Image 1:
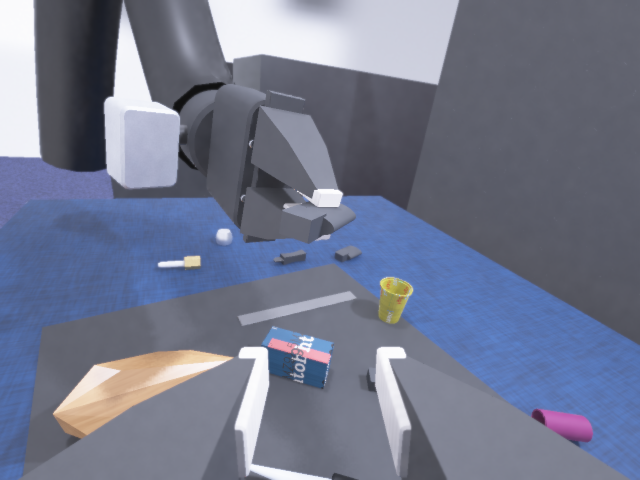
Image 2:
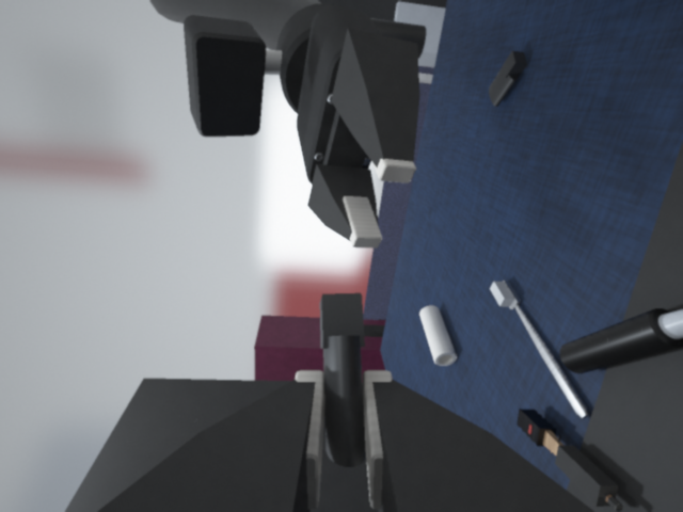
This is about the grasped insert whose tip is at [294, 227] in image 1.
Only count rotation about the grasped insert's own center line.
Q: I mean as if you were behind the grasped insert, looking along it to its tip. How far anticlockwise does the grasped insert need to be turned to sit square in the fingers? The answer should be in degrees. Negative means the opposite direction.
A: 5

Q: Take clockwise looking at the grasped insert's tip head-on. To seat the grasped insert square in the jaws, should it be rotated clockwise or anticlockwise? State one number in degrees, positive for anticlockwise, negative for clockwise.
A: -5

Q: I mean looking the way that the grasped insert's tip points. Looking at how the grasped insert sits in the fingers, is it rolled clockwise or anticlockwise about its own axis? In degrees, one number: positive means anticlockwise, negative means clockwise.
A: -5

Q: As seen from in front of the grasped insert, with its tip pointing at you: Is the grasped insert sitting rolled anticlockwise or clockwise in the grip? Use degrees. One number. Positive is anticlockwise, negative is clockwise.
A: 5
